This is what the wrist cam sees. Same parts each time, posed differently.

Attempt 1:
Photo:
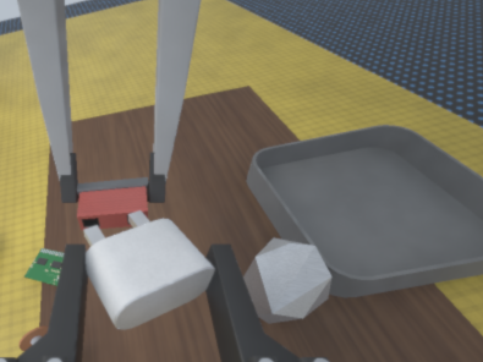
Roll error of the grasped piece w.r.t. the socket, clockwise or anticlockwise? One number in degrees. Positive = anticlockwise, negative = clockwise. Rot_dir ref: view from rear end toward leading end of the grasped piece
-6

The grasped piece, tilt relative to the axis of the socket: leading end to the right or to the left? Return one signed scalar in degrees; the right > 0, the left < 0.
-26

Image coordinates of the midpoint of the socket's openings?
[113, 221]

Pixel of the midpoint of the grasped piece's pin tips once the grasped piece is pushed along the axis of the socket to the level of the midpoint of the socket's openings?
[112, 212]

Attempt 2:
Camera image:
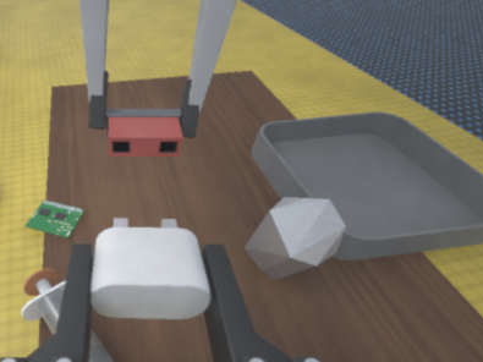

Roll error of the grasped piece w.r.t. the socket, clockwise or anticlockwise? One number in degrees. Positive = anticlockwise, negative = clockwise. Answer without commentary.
0

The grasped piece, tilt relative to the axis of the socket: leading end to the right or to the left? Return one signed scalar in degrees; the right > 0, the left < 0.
0

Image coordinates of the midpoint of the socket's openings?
[144, 147]

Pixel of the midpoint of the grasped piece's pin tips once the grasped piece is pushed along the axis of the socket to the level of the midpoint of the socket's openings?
[141, 182]

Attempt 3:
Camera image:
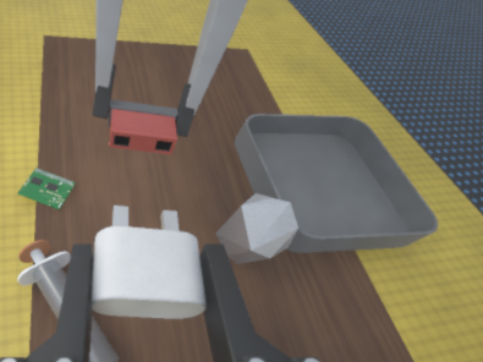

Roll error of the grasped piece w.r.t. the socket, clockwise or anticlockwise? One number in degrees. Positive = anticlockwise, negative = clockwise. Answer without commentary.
0

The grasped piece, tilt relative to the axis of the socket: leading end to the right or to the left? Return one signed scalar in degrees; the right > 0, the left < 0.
0

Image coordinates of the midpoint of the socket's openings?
[142, 143]

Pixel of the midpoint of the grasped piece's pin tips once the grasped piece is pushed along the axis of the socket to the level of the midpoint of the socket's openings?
[142, 143]

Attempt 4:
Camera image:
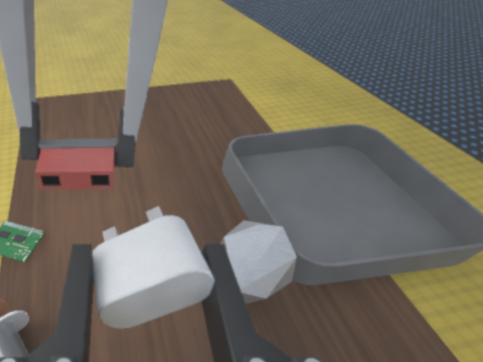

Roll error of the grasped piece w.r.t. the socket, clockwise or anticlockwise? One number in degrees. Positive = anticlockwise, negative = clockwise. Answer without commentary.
23

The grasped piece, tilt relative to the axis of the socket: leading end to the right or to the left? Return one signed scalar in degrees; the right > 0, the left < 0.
-8

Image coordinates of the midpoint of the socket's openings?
[75, 180]

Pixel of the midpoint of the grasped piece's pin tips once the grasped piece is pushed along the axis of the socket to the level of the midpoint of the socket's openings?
[130, 205]

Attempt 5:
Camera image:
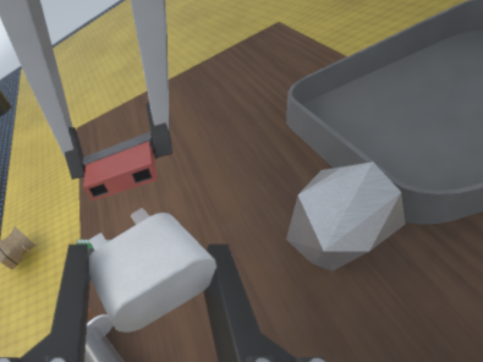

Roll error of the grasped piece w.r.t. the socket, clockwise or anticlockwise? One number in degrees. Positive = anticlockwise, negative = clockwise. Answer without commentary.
-2

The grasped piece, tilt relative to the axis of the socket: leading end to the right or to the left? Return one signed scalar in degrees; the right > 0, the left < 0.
-23

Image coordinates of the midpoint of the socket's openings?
[119, 183]

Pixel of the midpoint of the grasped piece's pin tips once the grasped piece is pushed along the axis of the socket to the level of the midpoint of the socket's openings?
[117, 200]

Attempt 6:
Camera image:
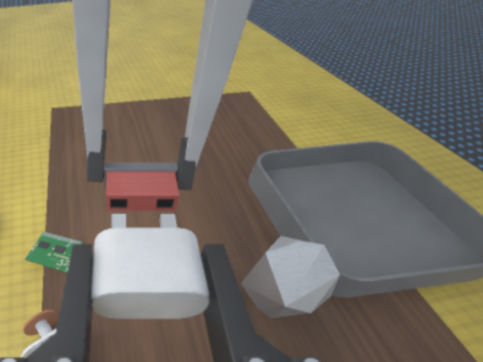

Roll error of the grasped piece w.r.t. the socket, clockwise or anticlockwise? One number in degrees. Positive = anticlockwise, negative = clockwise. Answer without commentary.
0

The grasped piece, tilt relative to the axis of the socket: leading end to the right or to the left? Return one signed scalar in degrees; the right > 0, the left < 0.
0

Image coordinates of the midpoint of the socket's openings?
[141, 203]

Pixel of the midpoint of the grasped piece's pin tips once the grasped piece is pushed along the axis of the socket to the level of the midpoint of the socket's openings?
[141, 203]
